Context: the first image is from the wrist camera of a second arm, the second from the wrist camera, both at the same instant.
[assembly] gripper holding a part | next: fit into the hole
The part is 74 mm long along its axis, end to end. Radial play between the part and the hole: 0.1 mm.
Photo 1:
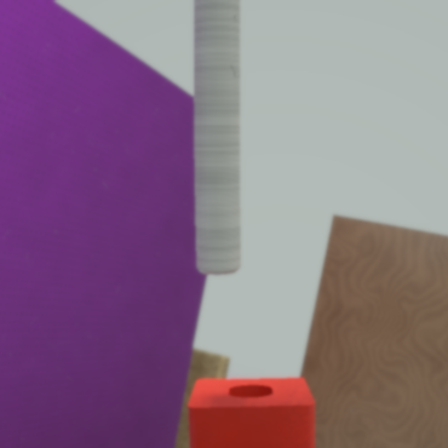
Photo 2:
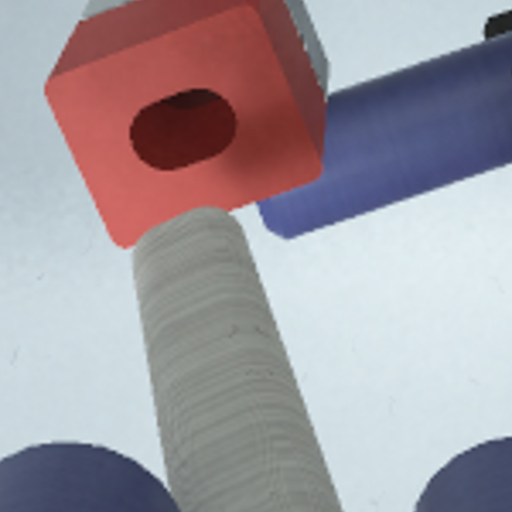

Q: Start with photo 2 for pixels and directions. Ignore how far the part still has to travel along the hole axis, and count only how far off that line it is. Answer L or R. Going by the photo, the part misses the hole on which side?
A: R

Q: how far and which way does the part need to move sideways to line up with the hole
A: 2.7 mm left

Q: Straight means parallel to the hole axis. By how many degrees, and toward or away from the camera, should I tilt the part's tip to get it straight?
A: 7 degrees, toward the camera.

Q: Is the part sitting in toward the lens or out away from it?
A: out

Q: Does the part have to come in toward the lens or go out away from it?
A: in

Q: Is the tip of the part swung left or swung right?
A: It's swung left.

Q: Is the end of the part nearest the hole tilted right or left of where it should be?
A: left
